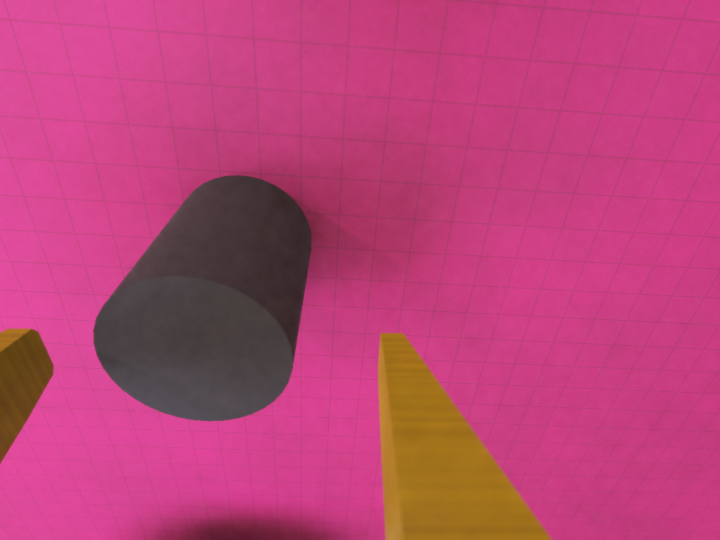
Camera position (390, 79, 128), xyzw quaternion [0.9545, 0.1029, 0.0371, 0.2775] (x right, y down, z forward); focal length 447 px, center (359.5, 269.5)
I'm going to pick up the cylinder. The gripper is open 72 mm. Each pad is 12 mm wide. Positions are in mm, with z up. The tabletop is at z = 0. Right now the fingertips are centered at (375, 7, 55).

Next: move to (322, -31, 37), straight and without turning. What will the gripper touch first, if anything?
The cylinder

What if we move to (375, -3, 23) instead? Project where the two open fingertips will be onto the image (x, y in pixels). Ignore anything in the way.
(115, 298) and (365, 302)

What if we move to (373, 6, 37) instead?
(79, 301) and (366, 305)
